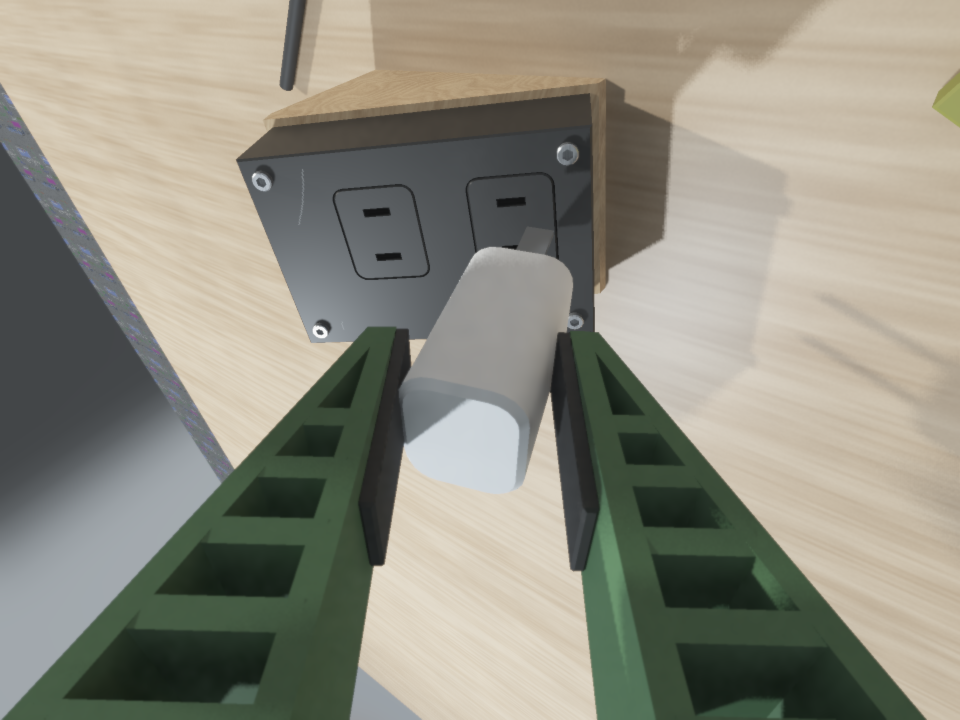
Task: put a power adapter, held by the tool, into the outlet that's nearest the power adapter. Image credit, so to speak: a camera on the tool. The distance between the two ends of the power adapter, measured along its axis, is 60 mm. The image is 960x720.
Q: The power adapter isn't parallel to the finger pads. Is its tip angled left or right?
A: Right
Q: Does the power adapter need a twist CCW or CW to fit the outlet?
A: It needs a 9° twist CCW.
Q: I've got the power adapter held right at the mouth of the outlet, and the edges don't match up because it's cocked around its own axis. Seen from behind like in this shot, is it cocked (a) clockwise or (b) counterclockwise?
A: a
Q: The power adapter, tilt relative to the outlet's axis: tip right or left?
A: Right
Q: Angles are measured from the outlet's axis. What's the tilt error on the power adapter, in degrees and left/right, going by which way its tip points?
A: 9° right
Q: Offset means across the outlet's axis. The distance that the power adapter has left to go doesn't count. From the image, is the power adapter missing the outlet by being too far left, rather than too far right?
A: No
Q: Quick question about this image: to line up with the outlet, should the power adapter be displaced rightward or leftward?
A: It should be displaced leftward.
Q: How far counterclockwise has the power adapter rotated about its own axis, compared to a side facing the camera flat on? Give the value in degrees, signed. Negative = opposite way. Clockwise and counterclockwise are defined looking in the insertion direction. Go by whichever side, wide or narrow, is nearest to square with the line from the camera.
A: 15
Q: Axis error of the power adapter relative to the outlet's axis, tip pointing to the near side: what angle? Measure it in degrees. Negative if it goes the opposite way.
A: 3
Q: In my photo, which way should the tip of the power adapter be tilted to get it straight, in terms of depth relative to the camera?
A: Away from the camera
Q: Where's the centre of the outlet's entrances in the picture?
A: (513, 226)
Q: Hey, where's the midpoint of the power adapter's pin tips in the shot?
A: (538, 254)
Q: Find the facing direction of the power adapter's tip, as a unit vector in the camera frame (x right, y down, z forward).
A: [0.28, -0.65, 0.70]
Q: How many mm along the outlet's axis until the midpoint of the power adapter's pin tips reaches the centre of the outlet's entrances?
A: 8.4 mm
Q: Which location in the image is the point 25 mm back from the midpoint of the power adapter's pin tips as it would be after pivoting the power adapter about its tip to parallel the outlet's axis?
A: (532, 315)
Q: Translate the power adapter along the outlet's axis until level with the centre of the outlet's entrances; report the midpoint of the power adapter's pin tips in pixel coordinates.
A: (539, 237)
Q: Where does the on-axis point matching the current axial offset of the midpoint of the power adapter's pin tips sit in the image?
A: (510, 243)
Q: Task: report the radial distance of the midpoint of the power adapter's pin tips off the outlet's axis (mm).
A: 7.1
